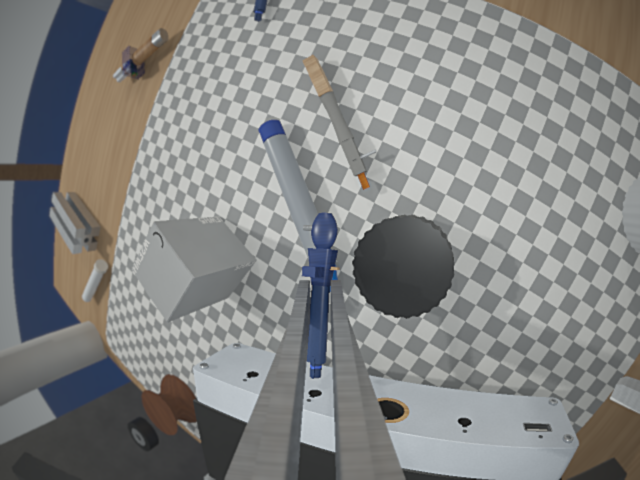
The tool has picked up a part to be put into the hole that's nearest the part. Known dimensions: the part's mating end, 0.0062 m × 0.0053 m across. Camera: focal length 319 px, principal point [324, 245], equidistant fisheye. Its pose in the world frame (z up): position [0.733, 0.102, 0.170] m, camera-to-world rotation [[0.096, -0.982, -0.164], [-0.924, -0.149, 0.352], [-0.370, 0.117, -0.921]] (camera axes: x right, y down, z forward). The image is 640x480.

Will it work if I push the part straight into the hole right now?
No. Swing the part's tail end 10.9° towards the camera, pivoting on its leading end. Move the part 0.8 mm towards the camera. Then push it straight in.
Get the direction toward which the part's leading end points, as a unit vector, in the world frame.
[-0.98, -0.11, 0.18]
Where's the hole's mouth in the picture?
[315, 393]
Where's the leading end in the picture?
[315, 376]
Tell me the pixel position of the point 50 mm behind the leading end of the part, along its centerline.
[322, 264]
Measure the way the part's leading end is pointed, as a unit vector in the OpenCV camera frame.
[-0.06, 1.00, -0.05]
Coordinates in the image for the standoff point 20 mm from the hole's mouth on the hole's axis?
[316, 355]
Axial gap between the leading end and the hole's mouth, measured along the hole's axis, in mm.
8.6 mm
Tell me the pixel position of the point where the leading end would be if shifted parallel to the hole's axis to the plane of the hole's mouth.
[314, 392]
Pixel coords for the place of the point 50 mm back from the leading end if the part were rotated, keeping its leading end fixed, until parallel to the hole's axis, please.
[319, 266]
